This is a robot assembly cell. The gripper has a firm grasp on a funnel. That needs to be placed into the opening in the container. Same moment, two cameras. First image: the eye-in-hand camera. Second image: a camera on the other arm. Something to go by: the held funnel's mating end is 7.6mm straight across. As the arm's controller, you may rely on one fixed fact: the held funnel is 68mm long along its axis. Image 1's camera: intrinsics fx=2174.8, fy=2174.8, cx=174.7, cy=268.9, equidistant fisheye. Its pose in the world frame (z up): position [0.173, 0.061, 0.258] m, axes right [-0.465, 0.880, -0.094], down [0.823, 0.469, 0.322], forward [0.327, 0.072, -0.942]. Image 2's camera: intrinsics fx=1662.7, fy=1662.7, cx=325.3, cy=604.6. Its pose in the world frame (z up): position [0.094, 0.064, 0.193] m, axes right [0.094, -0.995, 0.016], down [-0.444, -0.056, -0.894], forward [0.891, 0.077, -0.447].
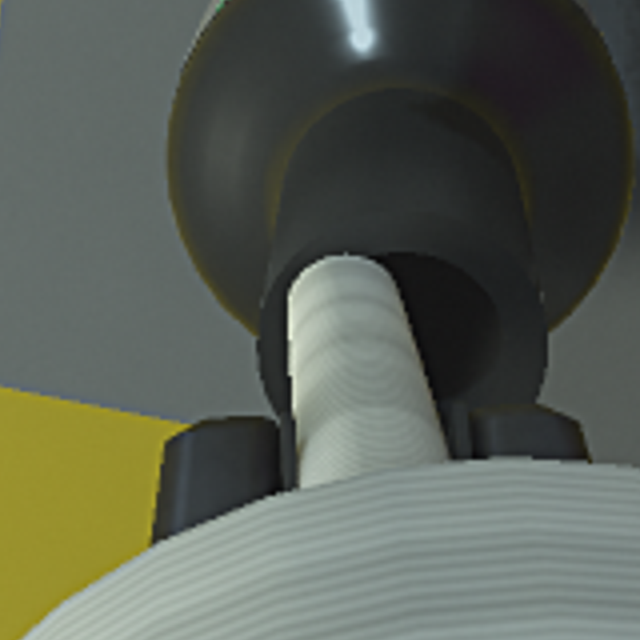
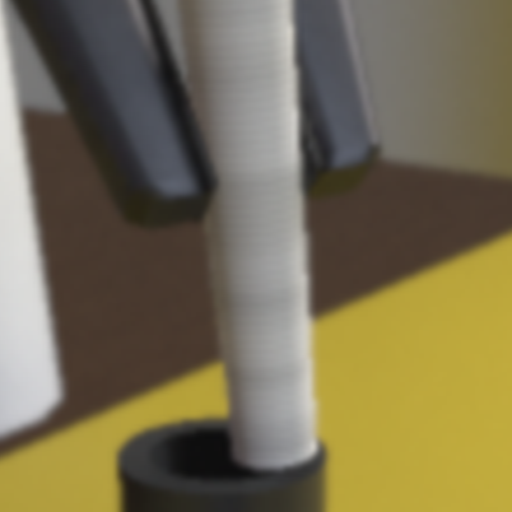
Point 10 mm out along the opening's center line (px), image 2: (221, 324)
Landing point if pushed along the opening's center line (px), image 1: (344, 304)
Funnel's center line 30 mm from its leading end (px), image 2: (236, 29)
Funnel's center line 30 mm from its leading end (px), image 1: (391, 569)
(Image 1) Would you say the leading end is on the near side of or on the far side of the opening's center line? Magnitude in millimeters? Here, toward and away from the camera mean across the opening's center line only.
Near side, 2.5 mm
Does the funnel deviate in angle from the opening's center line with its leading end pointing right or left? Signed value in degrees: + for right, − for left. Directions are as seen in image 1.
-5
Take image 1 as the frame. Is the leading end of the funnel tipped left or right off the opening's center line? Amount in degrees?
Left, 5°
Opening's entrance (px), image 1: (402, 350)
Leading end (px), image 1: (344, 308)
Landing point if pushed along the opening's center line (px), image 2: (274, 459)
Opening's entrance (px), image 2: (222, 453)
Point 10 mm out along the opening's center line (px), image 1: (403, 421)
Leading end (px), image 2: (274, 451)
